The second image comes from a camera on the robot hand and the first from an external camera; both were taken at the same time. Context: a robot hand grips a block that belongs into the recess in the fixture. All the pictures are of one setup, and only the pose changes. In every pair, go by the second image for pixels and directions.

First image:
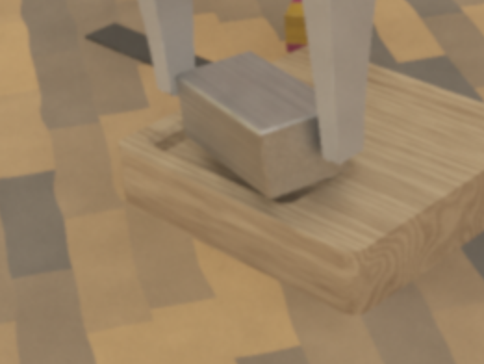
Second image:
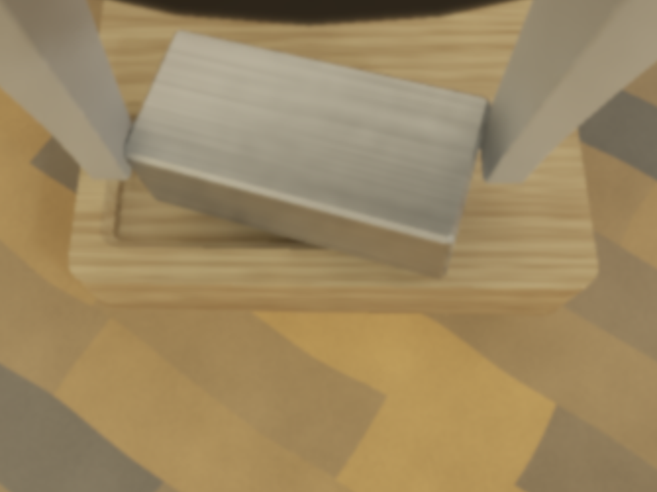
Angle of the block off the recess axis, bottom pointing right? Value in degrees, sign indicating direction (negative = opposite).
6

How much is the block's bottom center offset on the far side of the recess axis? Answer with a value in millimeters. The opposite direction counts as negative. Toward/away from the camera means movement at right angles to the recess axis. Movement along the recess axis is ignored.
-3

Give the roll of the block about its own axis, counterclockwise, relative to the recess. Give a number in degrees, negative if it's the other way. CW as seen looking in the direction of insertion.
-18

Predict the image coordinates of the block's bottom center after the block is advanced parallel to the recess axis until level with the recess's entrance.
(313, 183)

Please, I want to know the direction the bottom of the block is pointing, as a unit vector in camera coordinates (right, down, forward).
[0.11, 0.40, 0.91]

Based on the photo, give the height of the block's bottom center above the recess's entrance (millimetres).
4 mm

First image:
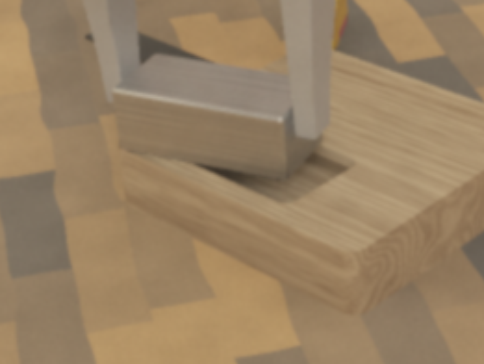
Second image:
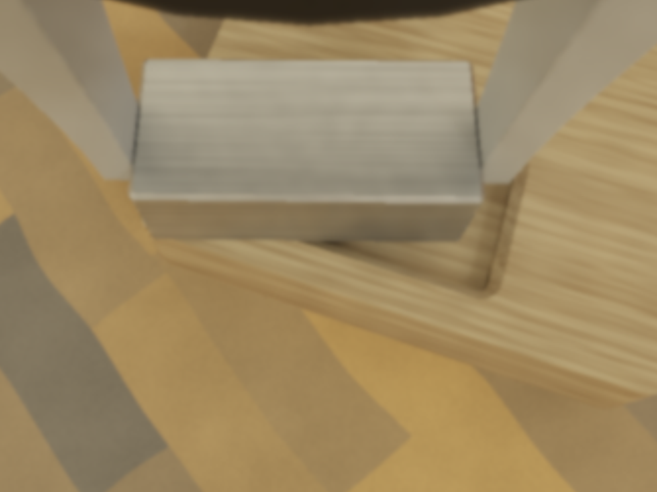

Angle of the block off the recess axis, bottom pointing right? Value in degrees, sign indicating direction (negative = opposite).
0

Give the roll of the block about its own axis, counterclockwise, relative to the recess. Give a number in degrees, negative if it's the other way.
18

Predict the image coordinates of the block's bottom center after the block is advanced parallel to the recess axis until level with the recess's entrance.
(305, 176)

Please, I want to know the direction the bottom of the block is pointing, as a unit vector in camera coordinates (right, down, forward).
[0.01, 0.40, 0.92]

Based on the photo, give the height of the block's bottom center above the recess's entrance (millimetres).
0 mm

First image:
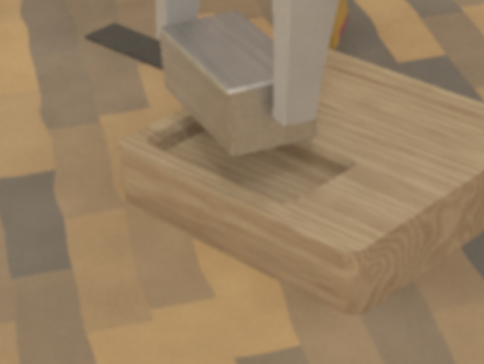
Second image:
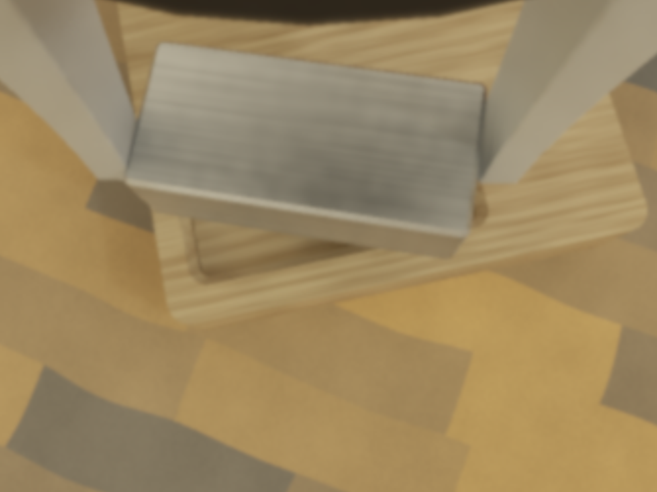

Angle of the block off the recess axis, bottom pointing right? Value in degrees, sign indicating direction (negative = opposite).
3

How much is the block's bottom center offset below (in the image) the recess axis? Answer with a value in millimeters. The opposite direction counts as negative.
1

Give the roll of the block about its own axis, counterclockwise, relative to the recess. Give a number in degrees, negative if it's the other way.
-22

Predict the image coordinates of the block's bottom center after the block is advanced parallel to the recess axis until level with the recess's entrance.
(311, 185)

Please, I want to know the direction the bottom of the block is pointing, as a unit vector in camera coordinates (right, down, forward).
[0.08, 0.28, 0.96]

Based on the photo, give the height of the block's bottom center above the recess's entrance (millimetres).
12 mm
